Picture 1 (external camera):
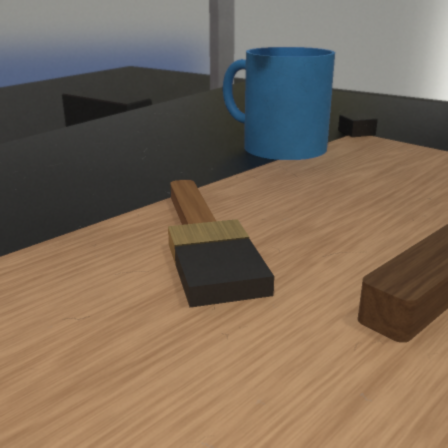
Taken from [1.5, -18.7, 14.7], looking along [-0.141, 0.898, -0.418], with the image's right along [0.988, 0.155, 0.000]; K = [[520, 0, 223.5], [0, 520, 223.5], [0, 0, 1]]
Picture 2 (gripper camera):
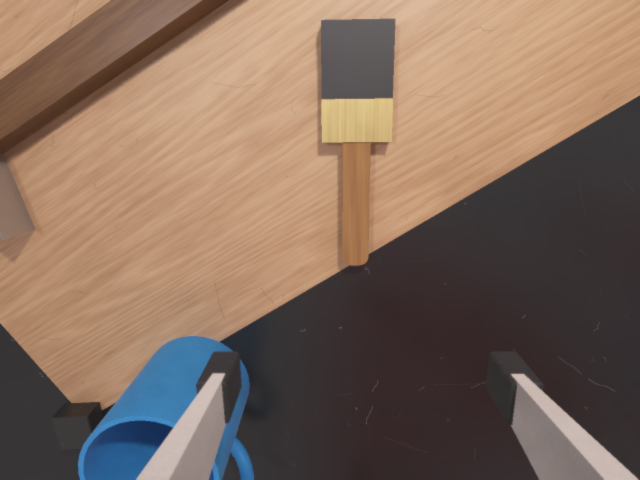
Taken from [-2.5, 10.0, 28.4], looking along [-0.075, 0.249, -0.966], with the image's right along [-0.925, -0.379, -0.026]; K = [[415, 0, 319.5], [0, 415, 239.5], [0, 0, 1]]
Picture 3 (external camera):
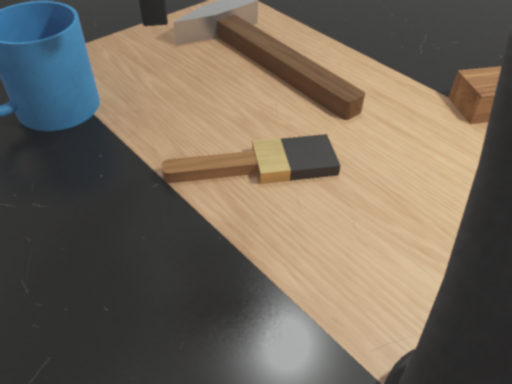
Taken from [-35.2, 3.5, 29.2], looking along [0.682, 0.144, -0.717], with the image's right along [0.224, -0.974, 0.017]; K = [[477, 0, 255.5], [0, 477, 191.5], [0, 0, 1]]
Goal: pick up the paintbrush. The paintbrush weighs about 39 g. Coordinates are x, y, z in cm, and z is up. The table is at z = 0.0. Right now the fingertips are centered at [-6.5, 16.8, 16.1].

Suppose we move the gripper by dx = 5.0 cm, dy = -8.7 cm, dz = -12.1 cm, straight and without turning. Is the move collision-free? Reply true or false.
true
